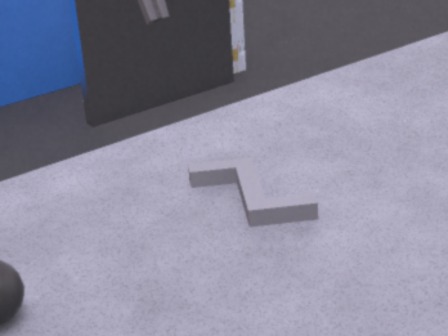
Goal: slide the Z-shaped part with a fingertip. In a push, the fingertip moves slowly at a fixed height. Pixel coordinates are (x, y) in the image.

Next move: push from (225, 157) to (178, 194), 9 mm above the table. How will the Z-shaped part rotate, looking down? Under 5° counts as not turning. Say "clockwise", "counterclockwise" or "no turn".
counterclockwise
